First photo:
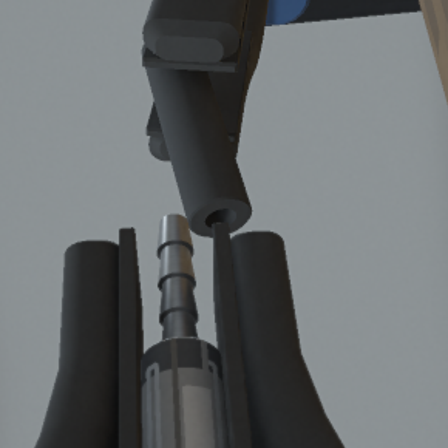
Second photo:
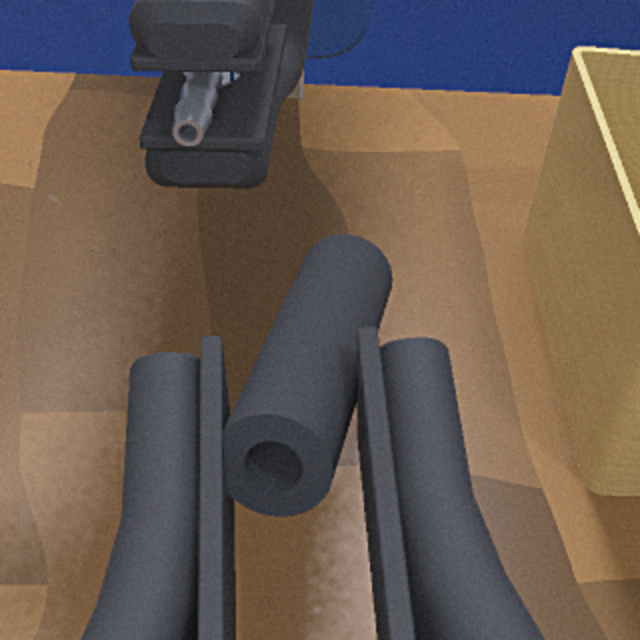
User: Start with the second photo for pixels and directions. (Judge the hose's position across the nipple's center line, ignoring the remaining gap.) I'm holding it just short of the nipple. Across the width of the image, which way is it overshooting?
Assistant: To the right.

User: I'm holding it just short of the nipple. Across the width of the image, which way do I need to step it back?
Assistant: To the left.

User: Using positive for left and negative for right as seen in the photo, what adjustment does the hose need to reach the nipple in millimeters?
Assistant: +21 mm

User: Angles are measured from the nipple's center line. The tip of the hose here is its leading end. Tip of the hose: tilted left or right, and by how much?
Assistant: Right by 9°

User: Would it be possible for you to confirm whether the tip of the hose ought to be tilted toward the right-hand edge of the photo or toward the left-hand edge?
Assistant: It ought to be tilted toward the left-hand edge.

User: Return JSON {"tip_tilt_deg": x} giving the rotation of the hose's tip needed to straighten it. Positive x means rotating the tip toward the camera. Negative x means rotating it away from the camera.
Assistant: {"tip_tilt_deg": 8}

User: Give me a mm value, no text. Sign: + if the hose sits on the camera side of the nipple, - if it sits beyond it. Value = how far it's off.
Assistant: -3

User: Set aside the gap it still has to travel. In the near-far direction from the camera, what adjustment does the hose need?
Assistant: Move it nearer the camera.

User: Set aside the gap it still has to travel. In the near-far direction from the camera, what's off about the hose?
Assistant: It's too far from the camera.
